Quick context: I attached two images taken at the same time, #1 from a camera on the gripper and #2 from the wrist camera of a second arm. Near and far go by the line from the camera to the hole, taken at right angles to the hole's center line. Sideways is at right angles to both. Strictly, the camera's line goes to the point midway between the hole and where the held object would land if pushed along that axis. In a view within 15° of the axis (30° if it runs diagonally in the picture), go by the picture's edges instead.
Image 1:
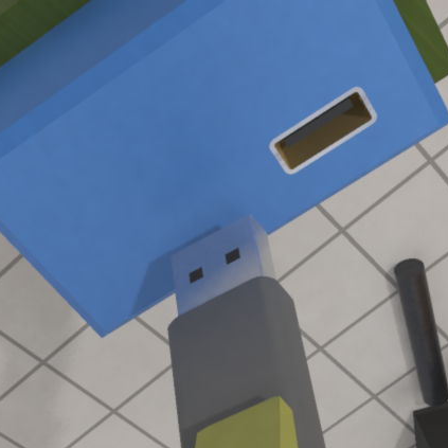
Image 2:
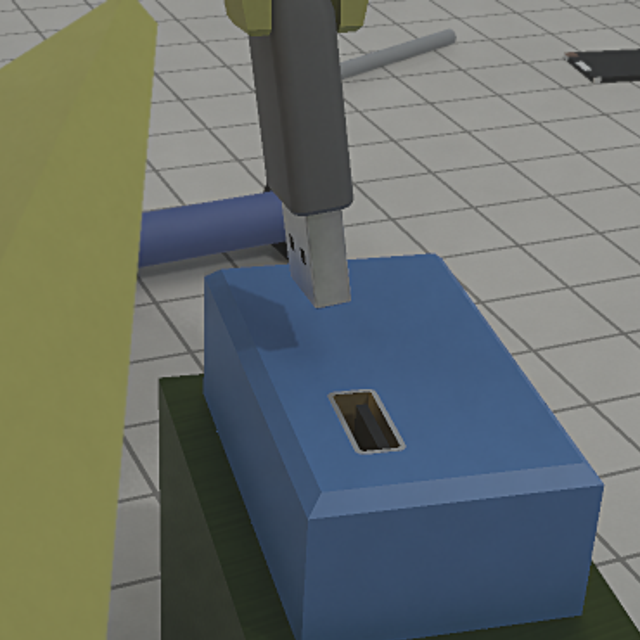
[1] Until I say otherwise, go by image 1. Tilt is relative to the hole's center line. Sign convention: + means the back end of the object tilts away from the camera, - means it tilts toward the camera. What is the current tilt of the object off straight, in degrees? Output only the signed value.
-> +8

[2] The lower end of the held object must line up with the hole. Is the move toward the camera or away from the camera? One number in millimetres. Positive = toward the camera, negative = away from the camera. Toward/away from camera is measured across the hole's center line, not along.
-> 4.3

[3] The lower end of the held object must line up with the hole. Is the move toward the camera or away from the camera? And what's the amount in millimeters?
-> 4.3 mm toward

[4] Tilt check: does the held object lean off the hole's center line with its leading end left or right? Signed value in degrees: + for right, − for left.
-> 6

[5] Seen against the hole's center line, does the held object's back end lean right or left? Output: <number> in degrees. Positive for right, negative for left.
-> -6
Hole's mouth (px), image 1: [322, 131]
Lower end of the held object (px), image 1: [218, 244]
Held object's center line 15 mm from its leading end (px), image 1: [232, 331]
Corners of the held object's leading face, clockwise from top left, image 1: [169, 255], [250, 211], [267, 233], [188, 274]
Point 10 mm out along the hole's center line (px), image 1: [343, 170]
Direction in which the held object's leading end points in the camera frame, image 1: [-0.09, -0.79, 0.61]
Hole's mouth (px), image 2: [365, 420]
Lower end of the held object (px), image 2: [320, 289]
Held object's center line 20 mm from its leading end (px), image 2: [302, 129]
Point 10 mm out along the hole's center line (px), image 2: [371, 345]
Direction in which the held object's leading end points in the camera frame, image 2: [0.10, 0.89, 0.44]
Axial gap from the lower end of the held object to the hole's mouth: 7.7 mm
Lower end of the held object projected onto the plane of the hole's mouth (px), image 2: [317, 345]
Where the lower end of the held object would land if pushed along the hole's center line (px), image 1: [208, 212]
